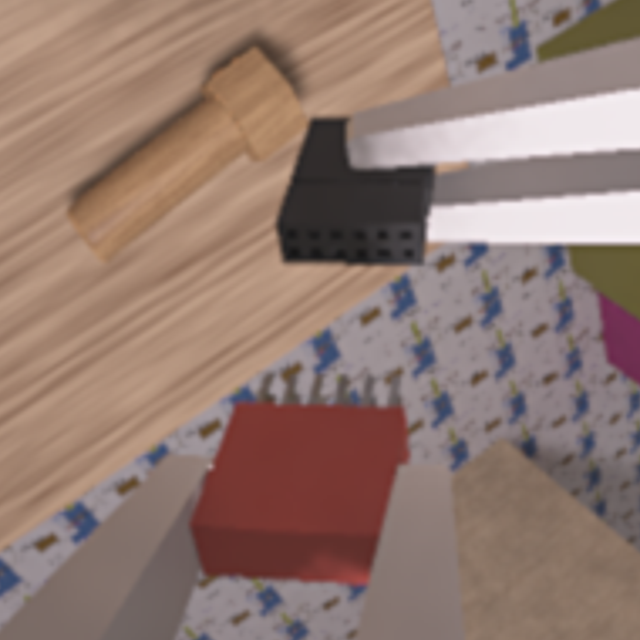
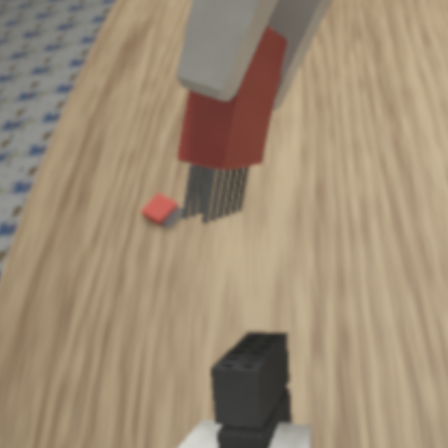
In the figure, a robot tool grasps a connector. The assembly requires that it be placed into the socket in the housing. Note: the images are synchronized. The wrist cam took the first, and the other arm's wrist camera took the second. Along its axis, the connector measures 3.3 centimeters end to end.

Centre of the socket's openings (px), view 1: (349, 244)
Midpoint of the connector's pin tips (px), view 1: (333, 387)
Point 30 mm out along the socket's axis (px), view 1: (317, 392)
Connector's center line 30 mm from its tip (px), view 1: (295, 541)
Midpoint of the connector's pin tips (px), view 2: (213, 214)
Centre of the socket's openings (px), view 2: (252, 349)
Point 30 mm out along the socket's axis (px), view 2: (245, 178)
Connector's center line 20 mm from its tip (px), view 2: (234, 98)
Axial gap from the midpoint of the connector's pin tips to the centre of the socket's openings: 23.8 mm
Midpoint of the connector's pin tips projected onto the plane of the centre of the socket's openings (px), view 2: (220, 348)
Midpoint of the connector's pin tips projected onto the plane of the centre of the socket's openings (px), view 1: (356, 274)
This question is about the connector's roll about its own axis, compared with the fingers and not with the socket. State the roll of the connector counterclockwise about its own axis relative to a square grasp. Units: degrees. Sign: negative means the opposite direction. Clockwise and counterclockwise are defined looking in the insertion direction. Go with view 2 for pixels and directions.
0
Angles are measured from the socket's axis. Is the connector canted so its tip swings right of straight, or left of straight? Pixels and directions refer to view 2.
Left
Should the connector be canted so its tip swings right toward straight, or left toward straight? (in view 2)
Right
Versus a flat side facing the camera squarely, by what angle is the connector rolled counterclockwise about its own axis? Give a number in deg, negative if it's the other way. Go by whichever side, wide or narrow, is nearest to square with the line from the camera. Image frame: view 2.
-19
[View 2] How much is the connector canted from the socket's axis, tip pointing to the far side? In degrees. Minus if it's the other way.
5
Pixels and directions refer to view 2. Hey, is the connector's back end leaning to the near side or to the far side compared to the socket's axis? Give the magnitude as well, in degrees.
Near side, 5°
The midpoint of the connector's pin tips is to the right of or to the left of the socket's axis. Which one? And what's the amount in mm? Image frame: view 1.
Right, 2.0 mm
